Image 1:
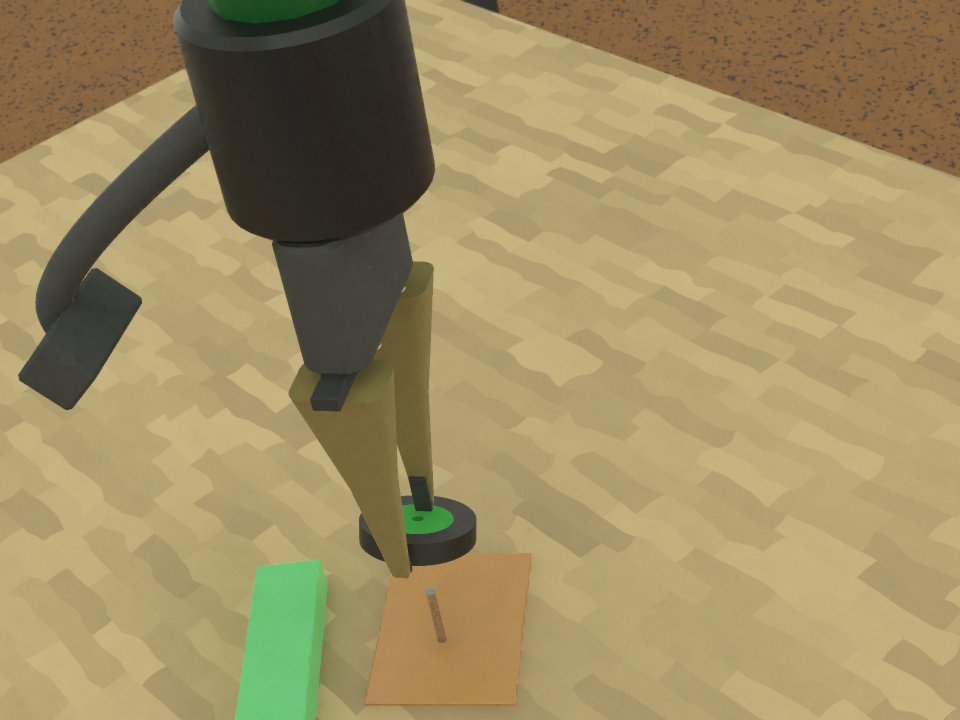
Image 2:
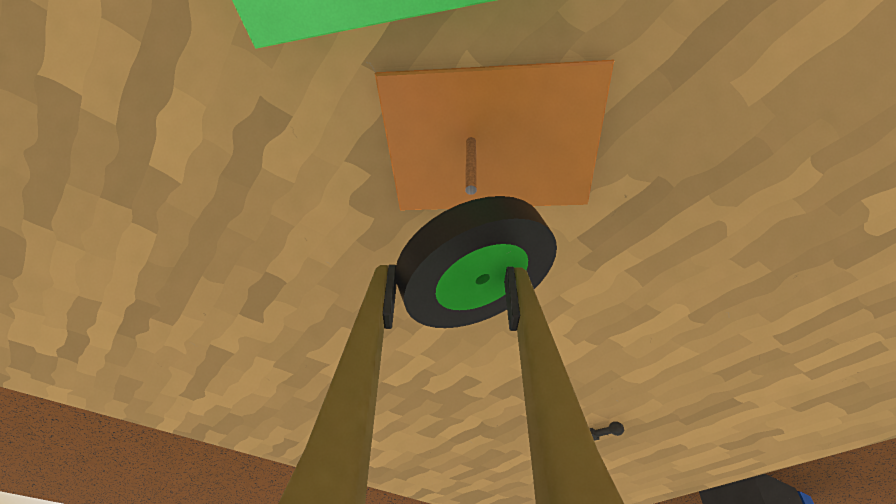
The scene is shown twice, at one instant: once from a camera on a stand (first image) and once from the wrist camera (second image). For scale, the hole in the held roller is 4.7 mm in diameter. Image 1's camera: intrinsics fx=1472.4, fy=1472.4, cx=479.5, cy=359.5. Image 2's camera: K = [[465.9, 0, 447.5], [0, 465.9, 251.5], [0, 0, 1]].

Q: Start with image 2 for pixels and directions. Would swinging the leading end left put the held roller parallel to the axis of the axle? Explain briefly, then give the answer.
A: Leading end at (470, 254)
10 mm back along its center line: (483, 279)
If it were straight, that would be at (470, 279)
The difference has a component of 13.0 px right
At about 3.45 px/mm, that's 13.0 / 3.45 = 3.8 mm
Its tail end leans asin(3.8 / 10) = 22° that way, so its leading end points left
So: No
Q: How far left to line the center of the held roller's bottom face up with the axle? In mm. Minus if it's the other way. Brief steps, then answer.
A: Leading end at (470, 254), axle at (471, 190)
Gap along the axis ≈ 31.5 mm
Pushed straight on, it lands at (470, 190)
Its miss has a component of 0.7 px left
Scale that way ≈ 2.85 px/mm
Offset = 0.7 / 2.85 = 0.2 mm
So: -0.2
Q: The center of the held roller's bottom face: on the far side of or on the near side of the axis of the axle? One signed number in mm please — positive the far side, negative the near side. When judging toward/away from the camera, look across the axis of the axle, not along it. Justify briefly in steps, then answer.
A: Image 2: leading end at (470, 254), axle at (471, 190)
Image 1: leading end at (417, 540), axle at (430, 591)
Let g be the gap along the axis, d the offset away from image 2's camera, and s the offset to the right in image 2
s ≈ -0.3 mm
In image 2 it looks 19.5 mm out along the axis: 0.61 g + 0.79 d = 19.5
In image 1 it looks 21.1 mm out along the axis: 0.68 g - 0.26 d + 0.69 s = 21.1
Solving: g = 31.5 mm, d = 0.4 mm
So: 0.4
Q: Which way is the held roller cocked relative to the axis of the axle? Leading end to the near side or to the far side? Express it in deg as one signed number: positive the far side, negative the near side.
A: -6
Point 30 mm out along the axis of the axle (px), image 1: (417, 542)
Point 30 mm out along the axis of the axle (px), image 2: (471, 250)
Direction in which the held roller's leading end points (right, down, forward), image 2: [-0.35, -0.72, 0.60]
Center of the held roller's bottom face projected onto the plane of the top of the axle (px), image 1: (430, 592)
